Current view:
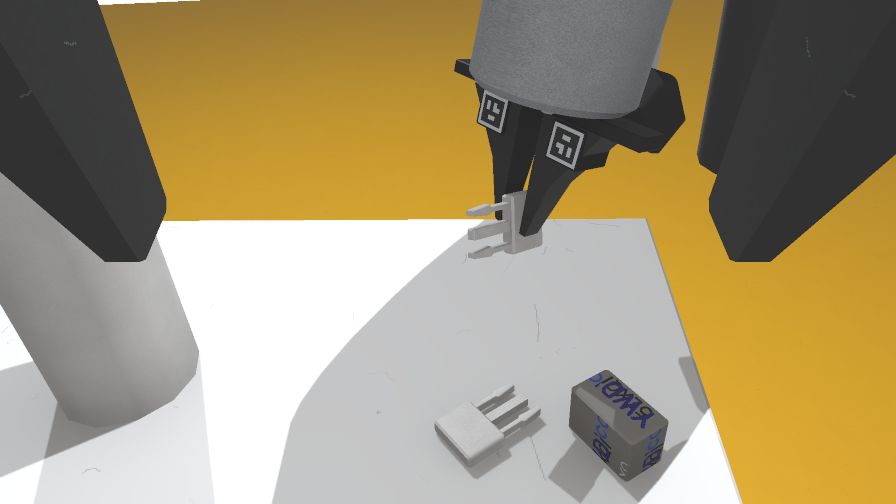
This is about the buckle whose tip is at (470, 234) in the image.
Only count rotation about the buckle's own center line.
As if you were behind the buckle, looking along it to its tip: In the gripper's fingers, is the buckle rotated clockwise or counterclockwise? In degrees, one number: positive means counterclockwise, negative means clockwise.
-19
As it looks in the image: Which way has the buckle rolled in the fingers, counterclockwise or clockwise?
counterclockwise
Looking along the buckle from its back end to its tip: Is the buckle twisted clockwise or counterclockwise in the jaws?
clockwise
